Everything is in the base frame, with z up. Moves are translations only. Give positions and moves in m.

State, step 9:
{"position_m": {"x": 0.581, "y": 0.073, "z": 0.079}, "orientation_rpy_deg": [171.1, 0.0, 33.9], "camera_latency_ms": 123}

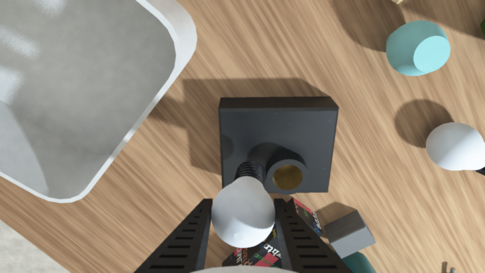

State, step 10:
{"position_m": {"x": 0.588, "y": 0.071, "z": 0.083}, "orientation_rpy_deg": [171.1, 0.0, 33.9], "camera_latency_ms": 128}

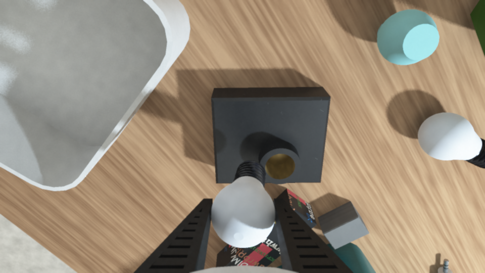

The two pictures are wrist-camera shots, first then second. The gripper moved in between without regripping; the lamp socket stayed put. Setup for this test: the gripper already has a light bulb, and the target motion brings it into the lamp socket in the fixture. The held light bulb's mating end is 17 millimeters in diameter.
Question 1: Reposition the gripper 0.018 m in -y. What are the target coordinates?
{"x": 0.588, "y": 0.053, "z": 0.083}
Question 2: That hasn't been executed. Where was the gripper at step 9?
{"x": 0.581, "y": 0.073, "z": 0.079}
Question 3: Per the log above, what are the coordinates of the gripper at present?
{"x": 0.588, "y": 0.071, "z": 0.083}
